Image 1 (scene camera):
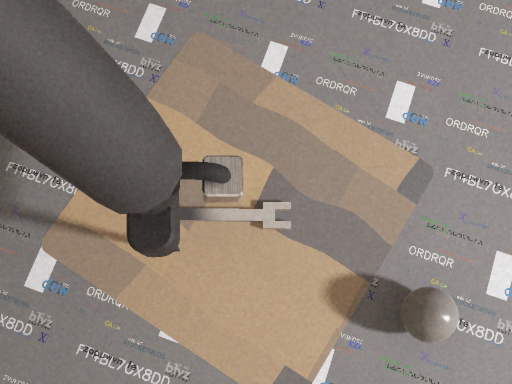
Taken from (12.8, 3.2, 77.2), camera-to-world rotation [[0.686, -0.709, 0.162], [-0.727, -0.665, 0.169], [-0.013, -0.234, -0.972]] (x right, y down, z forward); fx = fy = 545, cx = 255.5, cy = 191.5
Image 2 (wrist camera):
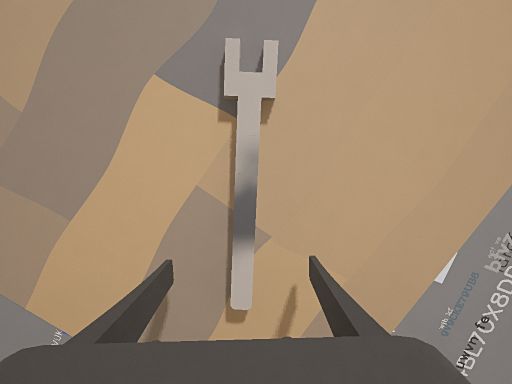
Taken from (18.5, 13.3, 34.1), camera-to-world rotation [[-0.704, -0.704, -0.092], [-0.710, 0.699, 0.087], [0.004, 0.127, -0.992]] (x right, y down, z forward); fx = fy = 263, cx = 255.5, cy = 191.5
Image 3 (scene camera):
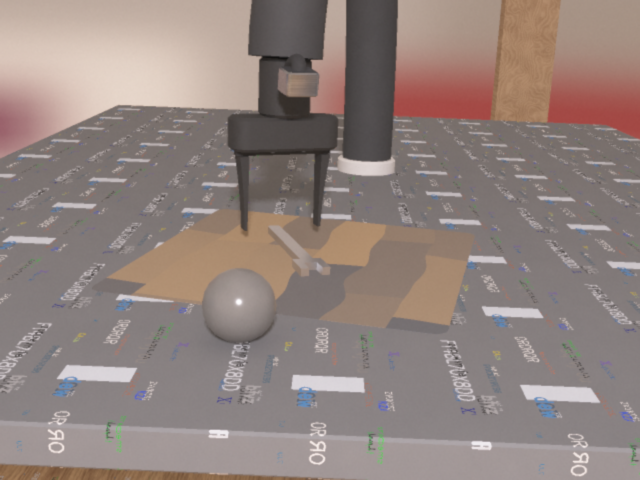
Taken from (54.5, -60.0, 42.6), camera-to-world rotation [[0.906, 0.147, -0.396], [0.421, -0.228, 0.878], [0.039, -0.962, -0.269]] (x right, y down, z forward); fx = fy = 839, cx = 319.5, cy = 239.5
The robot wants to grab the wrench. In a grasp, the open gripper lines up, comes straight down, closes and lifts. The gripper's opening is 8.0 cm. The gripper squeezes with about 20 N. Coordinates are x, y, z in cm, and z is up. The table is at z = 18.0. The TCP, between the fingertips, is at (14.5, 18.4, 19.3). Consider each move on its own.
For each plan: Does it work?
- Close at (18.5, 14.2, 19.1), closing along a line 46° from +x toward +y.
No.
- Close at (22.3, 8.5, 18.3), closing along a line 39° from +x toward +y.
Yes.
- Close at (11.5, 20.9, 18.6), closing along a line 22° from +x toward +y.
No.
